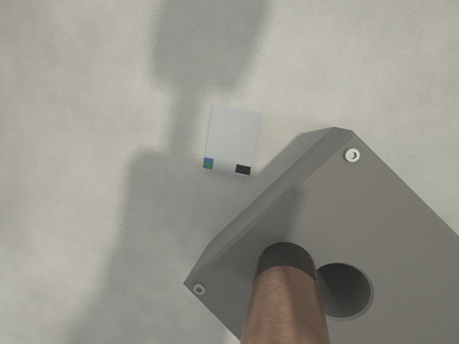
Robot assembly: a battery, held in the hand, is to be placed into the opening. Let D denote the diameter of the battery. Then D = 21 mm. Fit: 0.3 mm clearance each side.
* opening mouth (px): (338, 292)
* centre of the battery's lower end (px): (285, 269)
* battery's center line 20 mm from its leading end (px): (285, 302)
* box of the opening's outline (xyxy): [307, 264, 371, 319]
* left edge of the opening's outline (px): (307, 293)
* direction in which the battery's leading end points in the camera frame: [0.20, -0.17, 0.97]
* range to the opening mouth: 11.6 cm
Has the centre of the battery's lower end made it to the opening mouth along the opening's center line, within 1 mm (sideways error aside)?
yes
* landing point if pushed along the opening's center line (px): (285, 268)
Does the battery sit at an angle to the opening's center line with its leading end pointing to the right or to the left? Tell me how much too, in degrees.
0.6° left
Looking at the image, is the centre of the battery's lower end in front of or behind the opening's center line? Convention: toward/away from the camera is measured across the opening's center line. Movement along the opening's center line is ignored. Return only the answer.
in front
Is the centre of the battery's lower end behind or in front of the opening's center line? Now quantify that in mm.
10 mm in front
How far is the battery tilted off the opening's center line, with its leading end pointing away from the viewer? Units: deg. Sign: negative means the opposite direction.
1.2
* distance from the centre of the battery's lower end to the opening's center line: 20 mm
